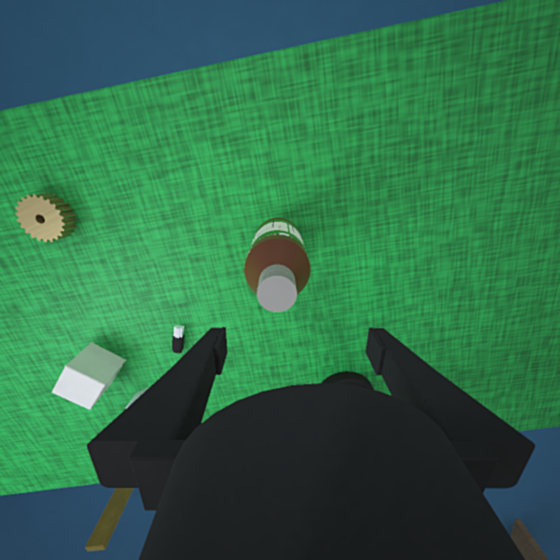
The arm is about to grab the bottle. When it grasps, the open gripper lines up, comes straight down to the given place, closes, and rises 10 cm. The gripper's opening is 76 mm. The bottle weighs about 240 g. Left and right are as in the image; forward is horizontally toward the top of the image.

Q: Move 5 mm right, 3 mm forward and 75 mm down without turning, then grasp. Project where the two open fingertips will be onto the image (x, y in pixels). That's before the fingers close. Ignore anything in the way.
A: (249, 282) and (344, 282)

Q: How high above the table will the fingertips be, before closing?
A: 136 mm

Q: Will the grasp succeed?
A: Yes.
